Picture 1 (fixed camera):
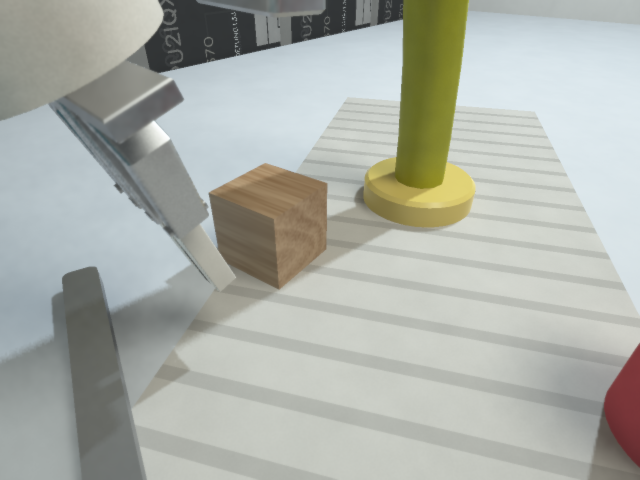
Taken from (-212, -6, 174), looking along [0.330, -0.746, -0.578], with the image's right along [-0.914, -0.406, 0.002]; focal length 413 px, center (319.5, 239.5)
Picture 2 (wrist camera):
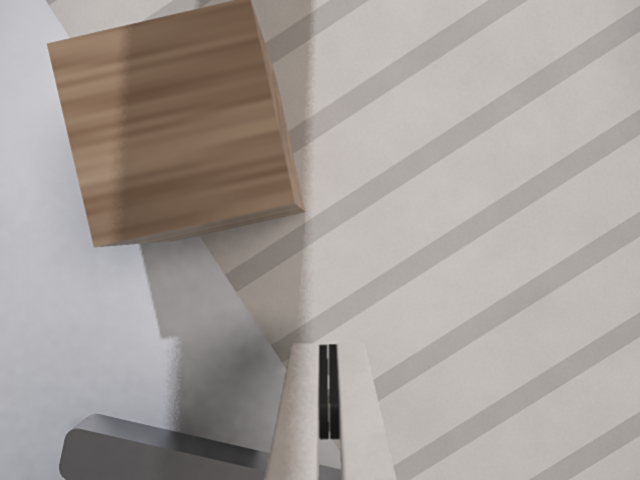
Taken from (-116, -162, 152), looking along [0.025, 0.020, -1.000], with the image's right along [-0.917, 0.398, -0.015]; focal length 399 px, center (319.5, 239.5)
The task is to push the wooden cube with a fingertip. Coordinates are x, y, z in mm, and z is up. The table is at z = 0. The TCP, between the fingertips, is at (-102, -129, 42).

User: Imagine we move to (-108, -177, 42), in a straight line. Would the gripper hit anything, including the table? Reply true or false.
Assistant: true

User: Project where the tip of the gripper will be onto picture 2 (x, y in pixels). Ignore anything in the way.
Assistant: (278, 191)

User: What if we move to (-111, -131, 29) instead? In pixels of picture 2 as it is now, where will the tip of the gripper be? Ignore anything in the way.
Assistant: (354, 327)
